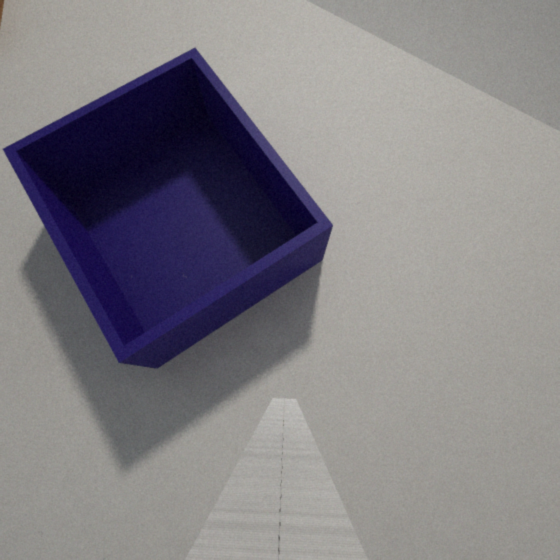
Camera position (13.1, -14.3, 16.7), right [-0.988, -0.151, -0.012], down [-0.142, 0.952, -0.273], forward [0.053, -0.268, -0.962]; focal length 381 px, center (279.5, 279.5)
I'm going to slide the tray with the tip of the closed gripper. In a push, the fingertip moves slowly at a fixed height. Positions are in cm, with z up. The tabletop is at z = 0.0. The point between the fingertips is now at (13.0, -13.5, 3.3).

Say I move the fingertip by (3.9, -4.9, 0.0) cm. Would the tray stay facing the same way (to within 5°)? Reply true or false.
true

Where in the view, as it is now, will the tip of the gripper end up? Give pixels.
(198, 259)

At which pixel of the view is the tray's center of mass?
(179, 214)
